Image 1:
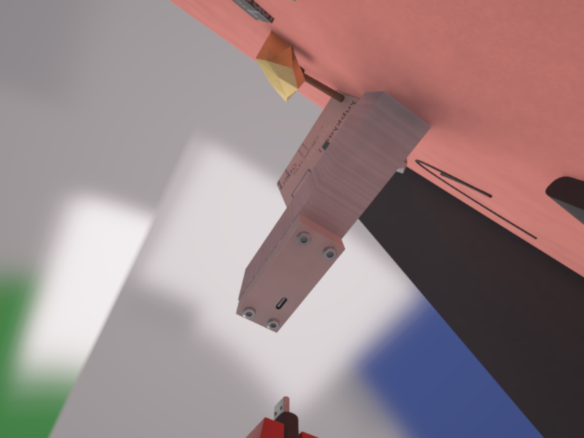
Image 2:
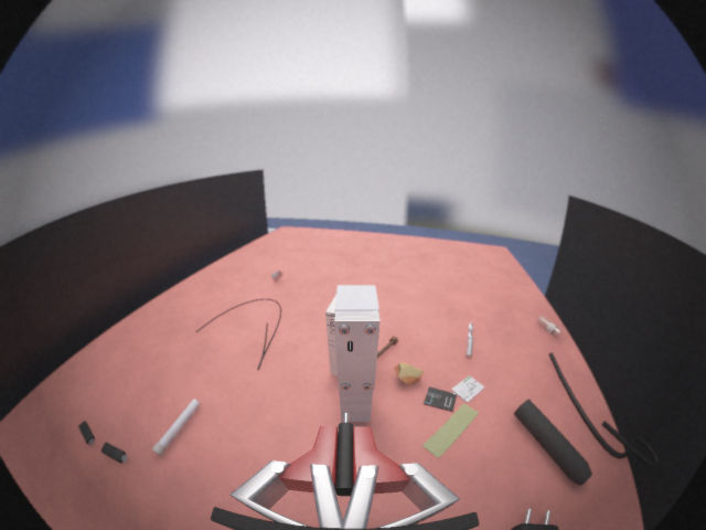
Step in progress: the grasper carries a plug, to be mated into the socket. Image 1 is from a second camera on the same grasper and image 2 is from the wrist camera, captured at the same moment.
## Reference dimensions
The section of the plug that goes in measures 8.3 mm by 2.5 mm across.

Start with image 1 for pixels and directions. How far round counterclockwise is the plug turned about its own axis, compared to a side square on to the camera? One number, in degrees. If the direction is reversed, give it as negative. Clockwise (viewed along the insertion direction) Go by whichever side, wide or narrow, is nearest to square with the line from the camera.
-31
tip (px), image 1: (281,402)
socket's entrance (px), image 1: (281,303)
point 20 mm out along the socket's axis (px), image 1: (280,333)
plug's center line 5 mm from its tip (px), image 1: (281,417)
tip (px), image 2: (346,416)
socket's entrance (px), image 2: (350,346)
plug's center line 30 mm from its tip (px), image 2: (345,475)
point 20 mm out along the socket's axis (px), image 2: (349,370)
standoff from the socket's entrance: 50.9 mm
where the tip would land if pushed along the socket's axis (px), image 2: (347,346)
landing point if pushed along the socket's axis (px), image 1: (283,304)

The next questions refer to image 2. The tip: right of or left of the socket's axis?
left

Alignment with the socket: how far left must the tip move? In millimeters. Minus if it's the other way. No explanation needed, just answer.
-1.4
